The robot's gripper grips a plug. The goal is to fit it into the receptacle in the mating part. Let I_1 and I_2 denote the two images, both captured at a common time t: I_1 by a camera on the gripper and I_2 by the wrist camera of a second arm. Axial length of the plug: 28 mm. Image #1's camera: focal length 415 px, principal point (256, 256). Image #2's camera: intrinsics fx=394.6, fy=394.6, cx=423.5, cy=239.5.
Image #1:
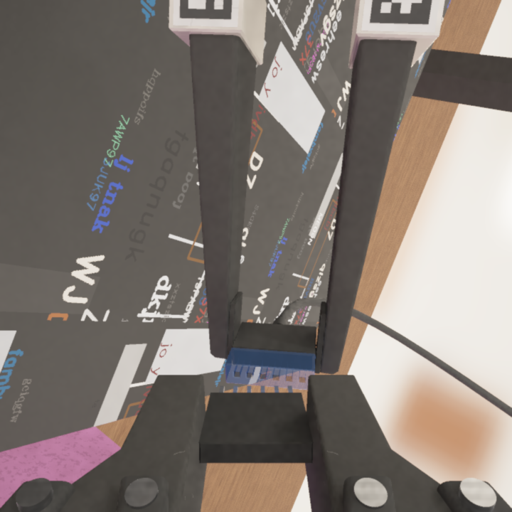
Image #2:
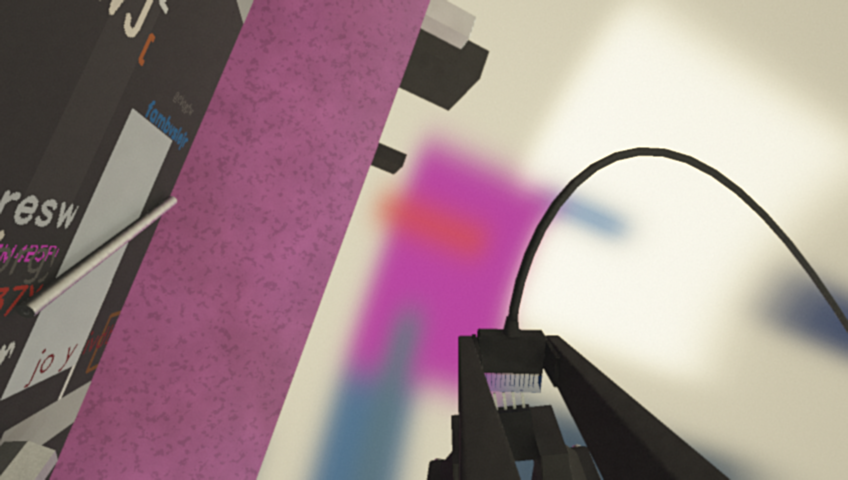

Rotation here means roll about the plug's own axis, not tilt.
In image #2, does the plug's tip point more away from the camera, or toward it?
Toward
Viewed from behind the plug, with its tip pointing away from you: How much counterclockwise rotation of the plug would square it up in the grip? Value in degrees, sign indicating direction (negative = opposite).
0
